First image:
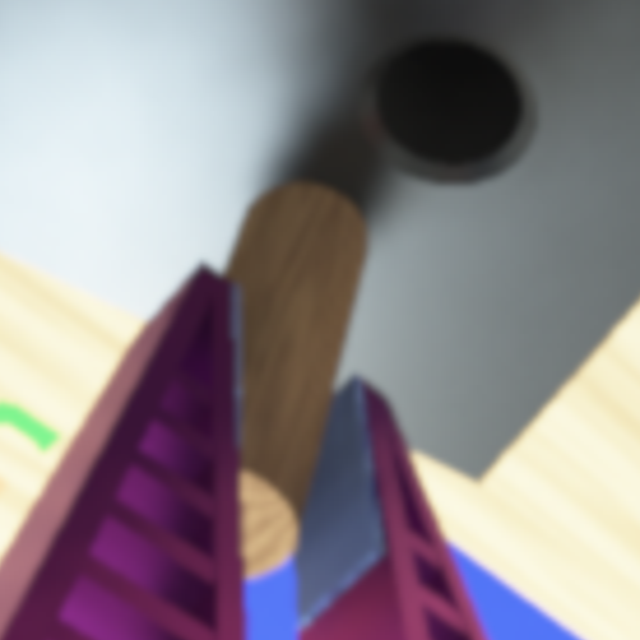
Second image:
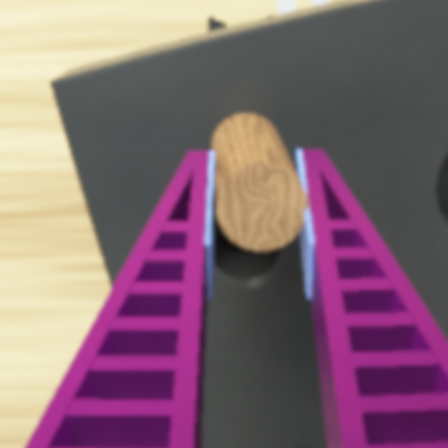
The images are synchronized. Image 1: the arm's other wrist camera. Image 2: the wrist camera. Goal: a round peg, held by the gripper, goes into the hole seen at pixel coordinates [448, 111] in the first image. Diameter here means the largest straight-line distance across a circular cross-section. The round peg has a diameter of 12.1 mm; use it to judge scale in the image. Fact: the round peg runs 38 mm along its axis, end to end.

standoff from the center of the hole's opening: 1 mm
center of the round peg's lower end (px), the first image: (304, 238)
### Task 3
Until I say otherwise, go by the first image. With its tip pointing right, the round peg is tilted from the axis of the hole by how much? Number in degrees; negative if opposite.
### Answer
1
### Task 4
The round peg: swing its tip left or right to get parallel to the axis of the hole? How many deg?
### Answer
1° left
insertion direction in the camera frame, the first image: [0.18, -0.68, 0.71]
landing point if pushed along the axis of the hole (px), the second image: (245, 146)
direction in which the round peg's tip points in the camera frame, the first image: [0.20, -0.66, 0.73]
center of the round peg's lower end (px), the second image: (246, 147)
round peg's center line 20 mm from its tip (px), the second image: (253, 175)
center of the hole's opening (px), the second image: (244, 247)
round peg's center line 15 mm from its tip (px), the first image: (274, 337)
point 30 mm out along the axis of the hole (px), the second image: (250, 310)
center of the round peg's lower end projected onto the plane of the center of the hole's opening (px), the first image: (307, 228)
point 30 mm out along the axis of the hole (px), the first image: (412, 328)
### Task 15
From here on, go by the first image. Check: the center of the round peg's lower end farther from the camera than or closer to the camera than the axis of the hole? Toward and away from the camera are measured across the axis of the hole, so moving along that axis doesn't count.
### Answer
farther
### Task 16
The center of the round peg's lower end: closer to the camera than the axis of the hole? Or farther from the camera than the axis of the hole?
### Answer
farther
